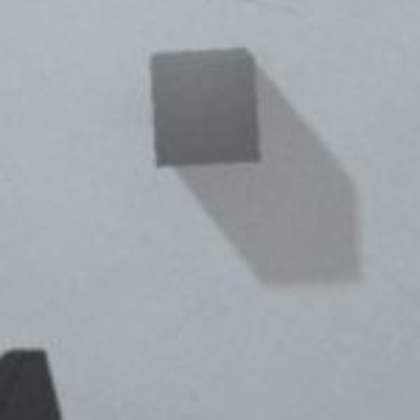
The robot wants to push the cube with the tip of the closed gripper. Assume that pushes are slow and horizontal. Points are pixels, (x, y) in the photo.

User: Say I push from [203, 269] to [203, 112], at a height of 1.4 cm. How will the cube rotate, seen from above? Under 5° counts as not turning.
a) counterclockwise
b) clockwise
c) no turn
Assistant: c
